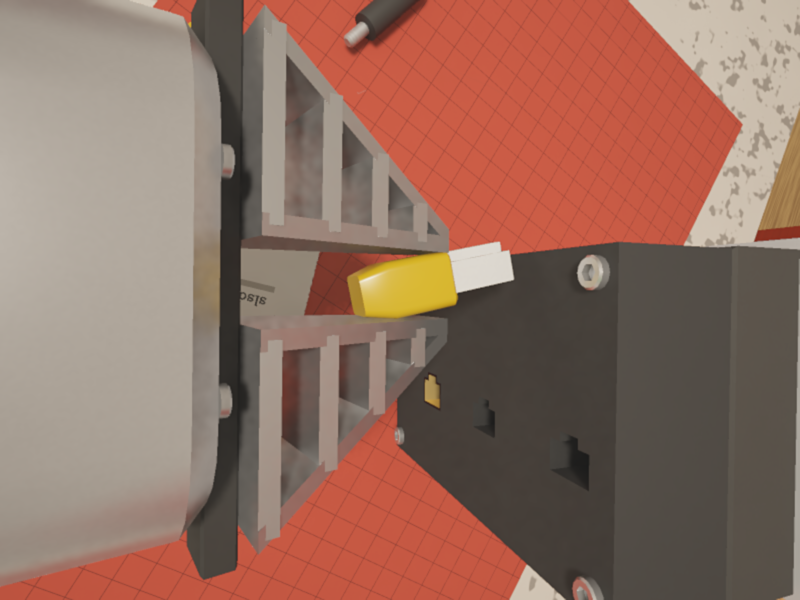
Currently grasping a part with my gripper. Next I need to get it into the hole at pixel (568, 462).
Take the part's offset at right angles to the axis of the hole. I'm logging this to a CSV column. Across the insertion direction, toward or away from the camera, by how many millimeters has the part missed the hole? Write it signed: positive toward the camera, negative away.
-10.8
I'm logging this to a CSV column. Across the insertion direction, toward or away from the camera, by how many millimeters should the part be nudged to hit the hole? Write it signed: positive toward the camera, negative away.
10.8
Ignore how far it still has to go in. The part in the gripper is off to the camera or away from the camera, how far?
Away from the camera, 10.8 mm.
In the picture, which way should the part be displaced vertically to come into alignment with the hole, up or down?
Down
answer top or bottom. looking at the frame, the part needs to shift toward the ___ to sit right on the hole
bottom
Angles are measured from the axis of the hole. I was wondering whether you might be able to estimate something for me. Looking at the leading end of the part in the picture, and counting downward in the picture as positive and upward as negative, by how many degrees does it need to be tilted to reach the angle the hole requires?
+12°
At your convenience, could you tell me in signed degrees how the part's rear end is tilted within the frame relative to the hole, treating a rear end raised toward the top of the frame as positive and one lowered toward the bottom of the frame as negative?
-12°
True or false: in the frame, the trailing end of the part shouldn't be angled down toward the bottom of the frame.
True
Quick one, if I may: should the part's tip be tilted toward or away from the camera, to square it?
Away
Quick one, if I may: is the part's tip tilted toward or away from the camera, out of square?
Toward
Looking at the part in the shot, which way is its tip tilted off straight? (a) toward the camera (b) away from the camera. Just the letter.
a
